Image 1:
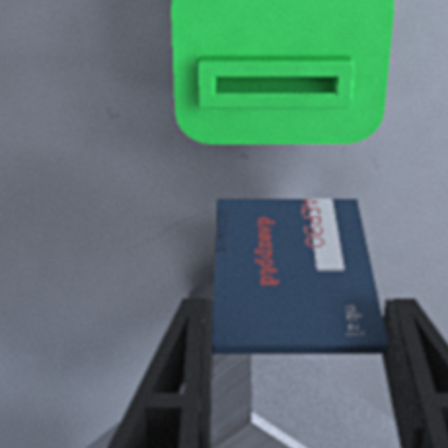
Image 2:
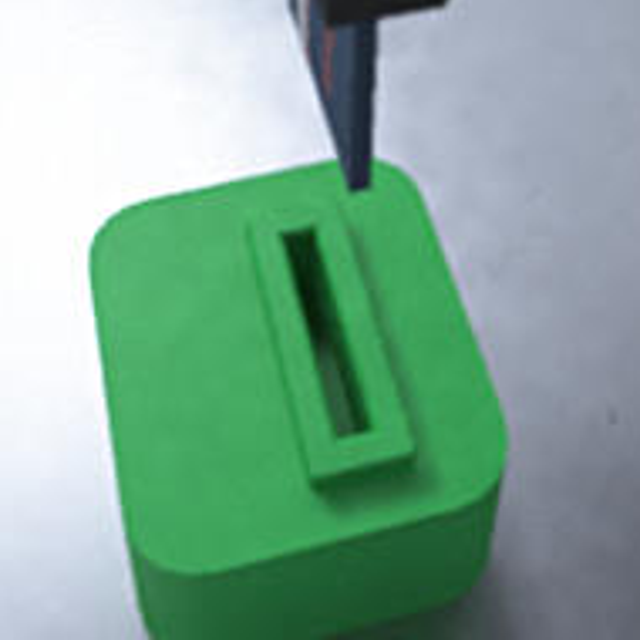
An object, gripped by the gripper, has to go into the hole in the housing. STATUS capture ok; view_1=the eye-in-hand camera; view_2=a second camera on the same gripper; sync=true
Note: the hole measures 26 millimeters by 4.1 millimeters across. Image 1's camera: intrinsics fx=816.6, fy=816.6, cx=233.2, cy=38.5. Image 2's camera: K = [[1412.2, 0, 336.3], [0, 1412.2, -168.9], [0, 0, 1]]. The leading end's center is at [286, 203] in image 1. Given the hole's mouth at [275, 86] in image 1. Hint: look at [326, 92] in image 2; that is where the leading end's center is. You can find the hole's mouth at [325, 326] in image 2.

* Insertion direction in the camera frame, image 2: [-0.01, 0.77, 0.63]
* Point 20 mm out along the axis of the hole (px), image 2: [326, 220]
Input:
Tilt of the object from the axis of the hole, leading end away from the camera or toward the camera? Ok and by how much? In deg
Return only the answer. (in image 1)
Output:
0°
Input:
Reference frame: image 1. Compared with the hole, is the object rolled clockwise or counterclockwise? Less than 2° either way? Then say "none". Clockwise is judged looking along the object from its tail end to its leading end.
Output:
none
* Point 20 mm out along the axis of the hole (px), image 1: [280, 137]
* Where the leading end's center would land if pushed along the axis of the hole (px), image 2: [324, 325]
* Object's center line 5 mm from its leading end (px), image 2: [327, 57]
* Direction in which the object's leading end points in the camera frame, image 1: [0.00, -0.45, 0.89]
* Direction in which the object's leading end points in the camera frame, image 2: [-0.01, 0.78, 0.63]
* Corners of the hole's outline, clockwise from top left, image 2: [282, 235], [315, 228], [374, 428], [337, 437]
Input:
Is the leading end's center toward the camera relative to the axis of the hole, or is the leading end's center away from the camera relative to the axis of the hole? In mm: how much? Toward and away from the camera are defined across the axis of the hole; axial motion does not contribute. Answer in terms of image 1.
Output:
0 mm
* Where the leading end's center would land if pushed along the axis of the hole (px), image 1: [275, 86]
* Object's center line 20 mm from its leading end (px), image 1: [294, 287]
